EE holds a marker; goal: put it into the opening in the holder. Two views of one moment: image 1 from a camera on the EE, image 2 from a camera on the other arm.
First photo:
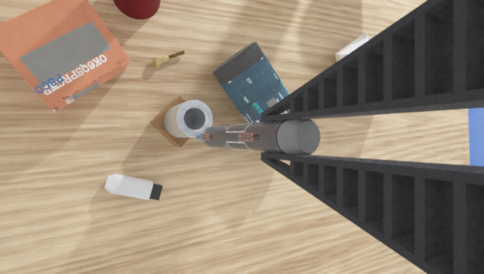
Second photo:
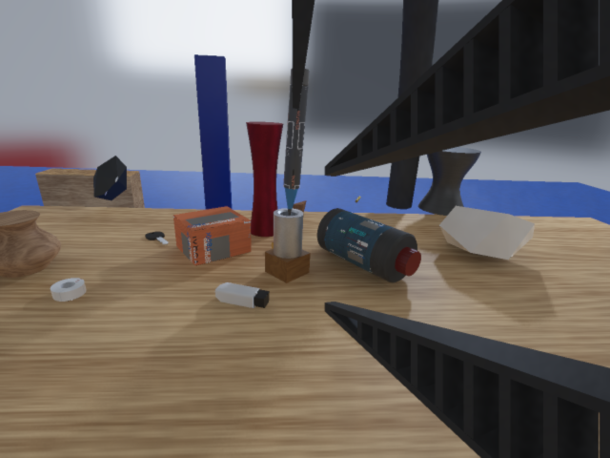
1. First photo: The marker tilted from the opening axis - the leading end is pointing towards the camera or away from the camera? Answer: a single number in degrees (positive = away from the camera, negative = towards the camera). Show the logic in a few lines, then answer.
Leading end at [197, 136]
50 mm back along its center line: [227, 136]
If it were straight, that would be at [223, 136]
The difference has a component of 3.4 px away from the camera
At about 1.48 px/mm, that's 3.4 / 1.48 = 2.3 mm
Its rear end leans asin(2.3 / 50) = 3° that way, so its leading end points towards the camera
Answer: -3
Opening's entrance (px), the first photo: [195, 118]
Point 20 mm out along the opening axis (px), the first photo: [204, 116]
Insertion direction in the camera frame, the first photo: [-0.45, 0.01, 0.89]
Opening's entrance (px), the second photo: [288, 212]
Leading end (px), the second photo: [289, 215]
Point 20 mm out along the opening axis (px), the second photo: [289, 192]
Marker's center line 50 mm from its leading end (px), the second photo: [293, 161]
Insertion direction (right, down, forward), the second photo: [-0.04, 0.92, 0.38]
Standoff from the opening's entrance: 2.1 mm
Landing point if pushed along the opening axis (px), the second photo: [289, 217]
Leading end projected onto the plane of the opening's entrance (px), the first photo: [196, 137]
